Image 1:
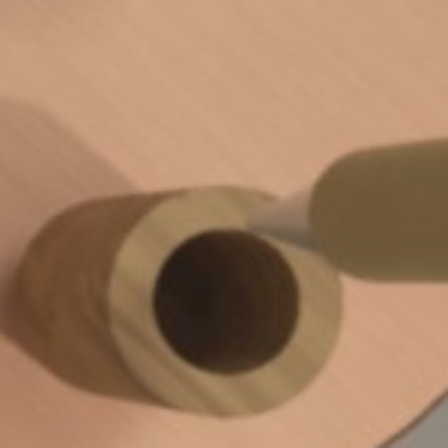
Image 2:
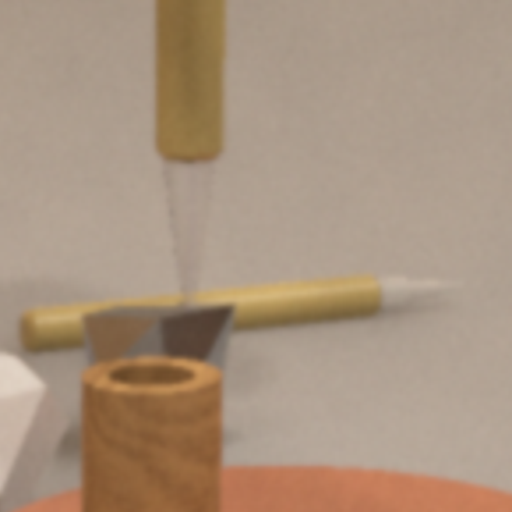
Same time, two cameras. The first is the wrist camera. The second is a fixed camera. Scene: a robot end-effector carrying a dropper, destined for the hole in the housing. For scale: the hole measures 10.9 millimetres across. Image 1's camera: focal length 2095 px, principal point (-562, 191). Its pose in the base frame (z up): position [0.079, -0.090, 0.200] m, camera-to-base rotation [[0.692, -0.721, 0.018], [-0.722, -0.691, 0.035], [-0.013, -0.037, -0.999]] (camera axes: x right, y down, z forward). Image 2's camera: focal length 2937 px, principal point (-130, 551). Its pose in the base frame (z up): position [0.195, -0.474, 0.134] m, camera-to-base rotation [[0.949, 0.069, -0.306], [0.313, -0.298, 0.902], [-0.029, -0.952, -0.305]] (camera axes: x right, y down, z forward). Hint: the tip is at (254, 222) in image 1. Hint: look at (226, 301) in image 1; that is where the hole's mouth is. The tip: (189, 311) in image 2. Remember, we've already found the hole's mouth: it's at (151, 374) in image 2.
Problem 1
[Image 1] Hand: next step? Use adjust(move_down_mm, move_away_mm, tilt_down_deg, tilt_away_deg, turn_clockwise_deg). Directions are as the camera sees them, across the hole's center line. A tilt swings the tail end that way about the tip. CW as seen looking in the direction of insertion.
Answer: adjust(5.7, 0.5, 0, 0, 0)
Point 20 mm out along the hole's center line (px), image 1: (339, 306)
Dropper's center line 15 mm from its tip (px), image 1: (343, 216)
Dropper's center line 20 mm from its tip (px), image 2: (189, 148)
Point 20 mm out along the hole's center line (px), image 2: (151, 213)
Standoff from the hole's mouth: 7.2 mm
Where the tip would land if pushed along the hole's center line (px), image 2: (188, 367)
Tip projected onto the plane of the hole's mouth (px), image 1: (217, 224)
